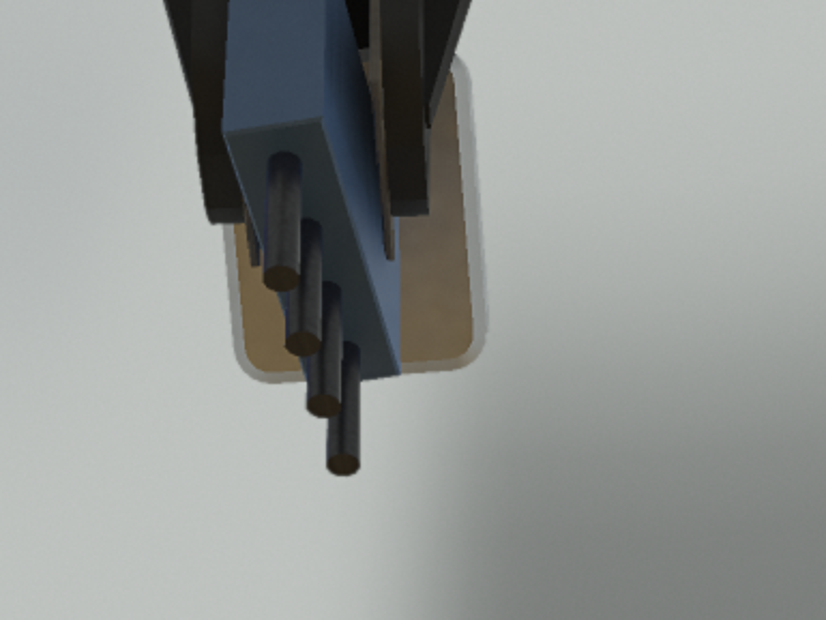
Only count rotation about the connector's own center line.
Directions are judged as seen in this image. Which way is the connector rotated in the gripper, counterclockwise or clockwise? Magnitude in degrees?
counterclockwise, 9°

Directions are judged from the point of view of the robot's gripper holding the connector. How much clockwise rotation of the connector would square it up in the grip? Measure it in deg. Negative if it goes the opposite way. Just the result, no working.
-9

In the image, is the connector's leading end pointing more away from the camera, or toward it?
toward
